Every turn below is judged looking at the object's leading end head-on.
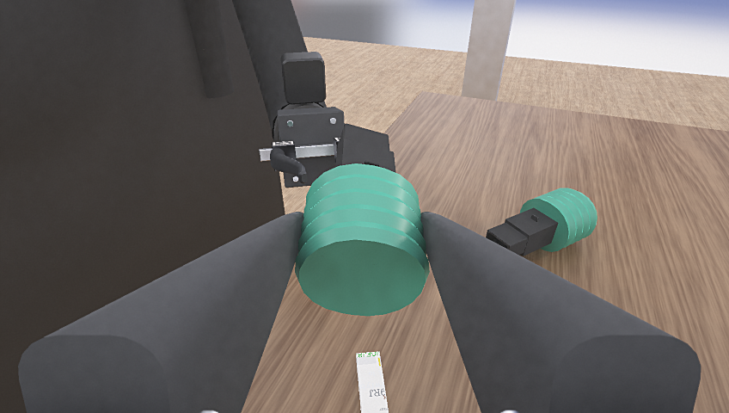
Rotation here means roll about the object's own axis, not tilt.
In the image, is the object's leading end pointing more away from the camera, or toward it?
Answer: Away
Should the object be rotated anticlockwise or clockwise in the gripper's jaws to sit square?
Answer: Clockwise
